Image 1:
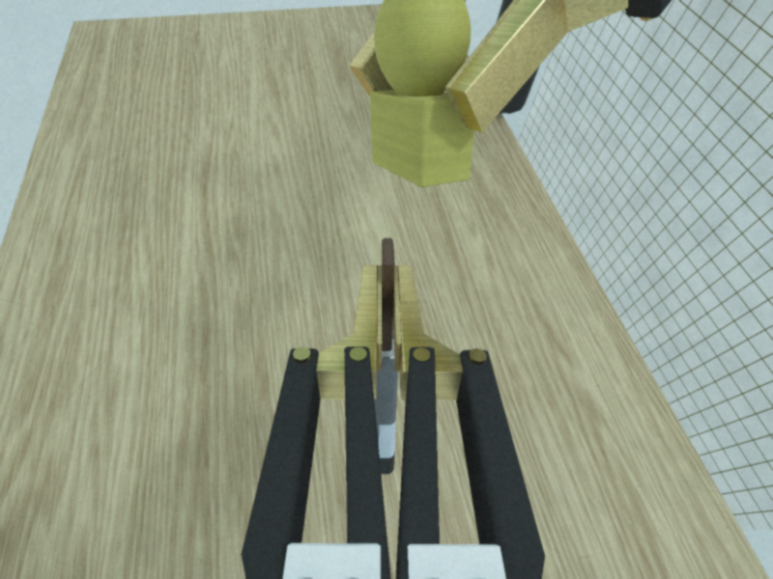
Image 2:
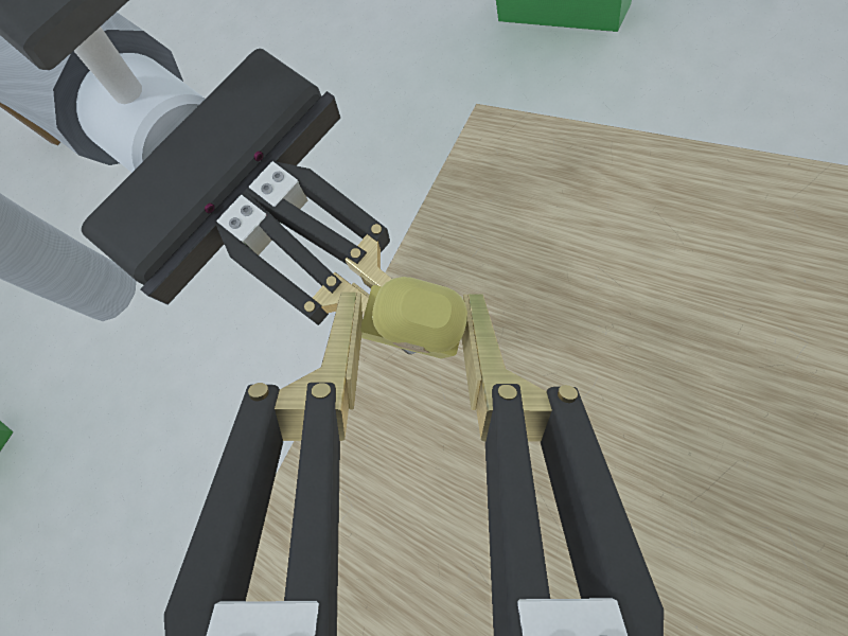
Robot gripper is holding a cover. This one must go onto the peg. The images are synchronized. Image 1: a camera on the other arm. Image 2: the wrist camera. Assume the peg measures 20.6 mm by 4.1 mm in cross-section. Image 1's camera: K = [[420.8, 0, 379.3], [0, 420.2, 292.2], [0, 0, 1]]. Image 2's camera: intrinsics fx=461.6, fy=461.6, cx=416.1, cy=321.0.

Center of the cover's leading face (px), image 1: [417, 170]
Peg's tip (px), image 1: [388, 248]
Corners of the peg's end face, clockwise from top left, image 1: [384, 237], [391, 237], [392, 260], [384, 260]
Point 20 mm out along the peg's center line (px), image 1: [389, 190]
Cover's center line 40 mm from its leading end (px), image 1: [420, 9]
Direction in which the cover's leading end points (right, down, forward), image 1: [0.02, 0.86, 0.51]
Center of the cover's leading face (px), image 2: [406, 327]
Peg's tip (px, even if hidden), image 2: [418, 323]
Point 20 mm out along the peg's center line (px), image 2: [425, 319]
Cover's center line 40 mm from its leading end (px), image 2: [423, 312]
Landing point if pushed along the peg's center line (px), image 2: [400, 333]
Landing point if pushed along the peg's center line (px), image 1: [412, 253]
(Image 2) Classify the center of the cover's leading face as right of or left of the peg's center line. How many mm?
Left, 7.8 mm
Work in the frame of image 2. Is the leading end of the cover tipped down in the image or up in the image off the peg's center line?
Down
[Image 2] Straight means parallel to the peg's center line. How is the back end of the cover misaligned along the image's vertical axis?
Tilted up
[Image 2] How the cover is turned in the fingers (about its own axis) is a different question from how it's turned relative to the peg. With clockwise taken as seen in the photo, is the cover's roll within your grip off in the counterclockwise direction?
No
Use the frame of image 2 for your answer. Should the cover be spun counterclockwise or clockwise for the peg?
Clockwise
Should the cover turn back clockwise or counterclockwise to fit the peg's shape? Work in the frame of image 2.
clockwise
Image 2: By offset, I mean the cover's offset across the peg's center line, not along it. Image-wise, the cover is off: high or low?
Low
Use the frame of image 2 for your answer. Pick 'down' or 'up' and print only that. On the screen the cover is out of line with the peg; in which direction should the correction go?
up
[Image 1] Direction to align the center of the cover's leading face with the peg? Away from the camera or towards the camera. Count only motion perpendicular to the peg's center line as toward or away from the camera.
Away
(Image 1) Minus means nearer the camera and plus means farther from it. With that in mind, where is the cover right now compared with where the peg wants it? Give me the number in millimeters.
-3.1 mm
